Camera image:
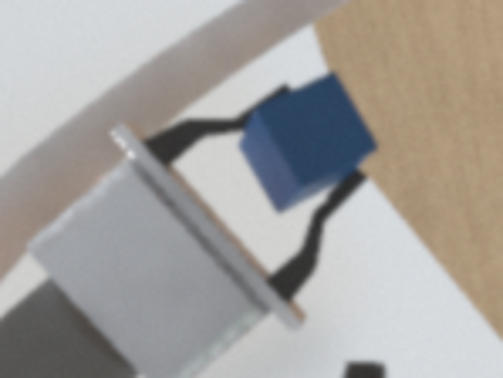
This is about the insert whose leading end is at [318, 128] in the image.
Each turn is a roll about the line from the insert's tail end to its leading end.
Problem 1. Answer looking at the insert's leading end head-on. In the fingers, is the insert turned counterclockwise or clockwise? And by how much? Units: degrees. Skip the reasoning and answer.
13° clockwise

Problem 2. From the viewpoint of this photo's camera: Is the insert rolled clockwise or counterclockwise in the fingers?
clockwise
